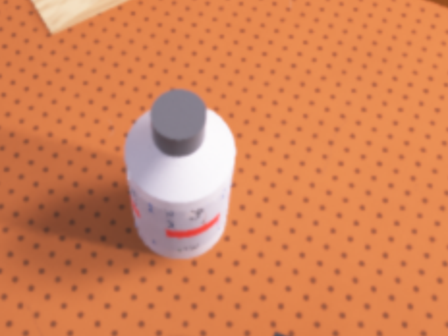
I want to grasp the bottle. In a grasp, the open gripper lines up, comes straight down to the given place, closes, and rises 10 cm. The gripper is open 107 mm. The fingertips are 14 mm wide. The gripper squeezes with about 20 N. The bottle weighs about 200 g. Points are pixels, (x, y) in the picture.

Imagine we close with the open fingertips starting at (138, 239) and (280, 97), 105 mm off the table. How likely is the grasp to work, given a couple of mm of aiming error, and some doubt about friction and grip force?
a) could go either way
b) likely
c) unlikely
c
